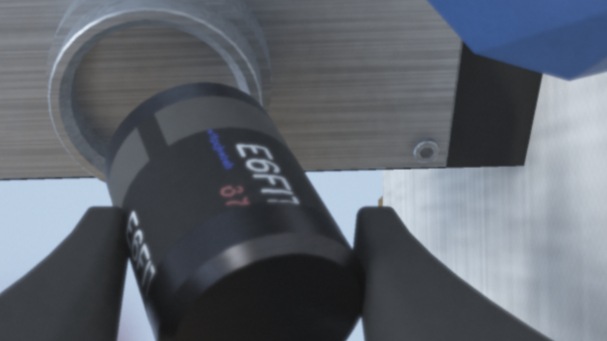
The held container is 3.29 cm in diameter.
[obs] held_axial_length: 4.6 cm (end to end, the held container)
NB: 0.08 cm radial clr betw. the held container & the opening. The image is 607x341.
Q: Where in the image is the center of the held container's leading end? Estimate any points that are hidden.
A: [189, 155]
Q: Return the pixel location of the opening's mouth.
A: [155, 110]
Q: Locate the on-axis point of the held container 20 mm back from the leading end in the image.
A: [219, 219]
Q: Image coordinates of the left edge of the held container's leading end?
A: [113, 157]
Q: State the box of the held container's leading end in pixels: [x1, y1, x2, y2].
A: [113, 86, 262, 216]
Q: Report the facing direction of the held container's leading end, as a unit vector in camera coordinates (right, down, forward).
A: [-0.30, -0.62, 0.73]
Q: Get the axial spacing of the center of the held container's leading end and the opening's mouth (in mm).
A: 15
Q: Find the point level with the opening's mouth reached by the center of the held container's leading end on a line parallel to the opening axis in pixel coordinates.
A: [193, 116]
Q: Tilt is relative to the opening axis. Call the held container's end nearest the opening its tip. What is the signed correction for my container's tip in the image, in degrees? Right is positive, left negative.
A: 18°
